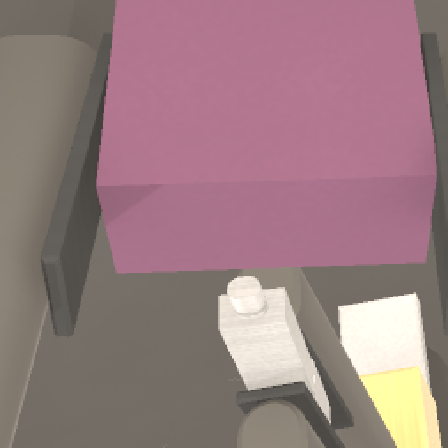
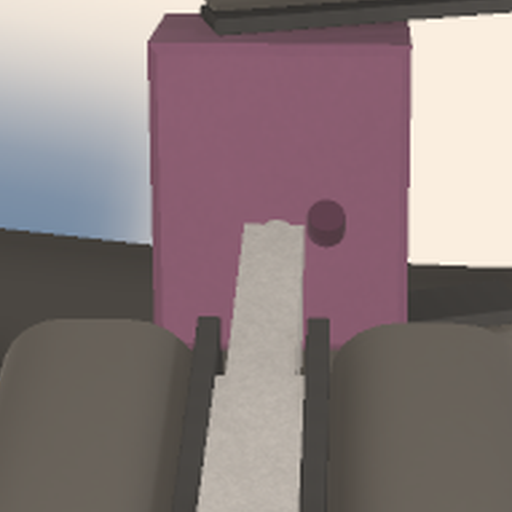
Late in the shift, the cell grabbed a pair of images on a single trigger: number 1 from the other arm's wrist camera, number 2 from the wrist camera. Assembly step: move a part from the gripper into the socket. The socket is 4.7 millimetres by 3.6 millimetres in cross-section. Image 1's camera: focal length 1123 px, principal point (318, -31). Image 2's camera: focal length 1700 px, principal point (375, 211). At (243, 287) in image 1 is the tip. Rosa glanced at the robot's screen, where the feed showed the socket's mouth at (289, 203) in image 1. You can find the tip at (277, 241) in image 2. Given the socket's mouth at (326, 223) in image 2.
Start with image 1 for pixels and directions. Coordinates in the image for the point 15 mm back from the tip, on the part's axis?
(267, 344)
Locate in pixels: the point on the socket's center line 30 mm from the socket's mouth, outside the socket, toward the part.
(291, 338)
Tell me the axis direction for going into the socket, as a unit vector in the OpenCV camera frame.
[0.01, -0.70, -0.72]
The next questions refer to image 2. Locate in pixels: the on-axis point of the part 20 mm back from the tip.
(265, 375)
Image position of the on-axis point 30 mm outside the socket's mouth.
(318, 337)
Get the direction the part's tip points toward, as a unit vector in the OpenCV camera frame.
[-0.01, -0.44, 0.90]
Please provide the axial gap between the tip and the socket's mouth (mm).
23.5
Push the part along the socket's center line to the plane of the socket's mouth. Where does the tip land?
(288, 165)
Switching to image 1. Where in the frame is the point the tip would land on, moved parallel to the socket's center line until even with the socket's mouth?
(234, 176)
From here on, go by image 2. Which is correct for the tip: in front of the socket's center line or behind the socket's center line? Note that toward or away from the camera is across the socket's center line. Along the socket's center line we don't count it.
In front
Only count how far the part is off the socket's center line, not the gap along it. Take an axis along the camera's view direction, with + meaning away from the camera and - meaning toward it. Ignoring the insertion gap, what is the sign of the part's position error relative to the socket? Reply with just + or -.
-
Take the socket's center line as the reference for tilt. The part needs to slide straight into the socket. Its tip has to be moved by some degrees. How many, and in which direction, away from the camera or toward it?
10 degrees, away from the camera.
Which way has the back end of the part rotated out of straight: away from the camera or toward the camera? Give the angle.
Away from the camera, 10°
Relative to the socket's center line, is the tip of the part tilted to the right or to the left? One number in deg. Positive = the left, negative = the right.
1
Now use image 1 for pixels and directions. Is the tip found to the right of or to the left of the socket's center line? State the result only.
Left
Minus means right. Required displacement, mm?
-5.5 mm
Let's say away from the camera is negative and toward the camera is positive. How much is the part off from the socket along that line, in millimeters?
-3.7 mm
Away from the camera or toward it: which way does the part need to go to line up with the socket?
toward
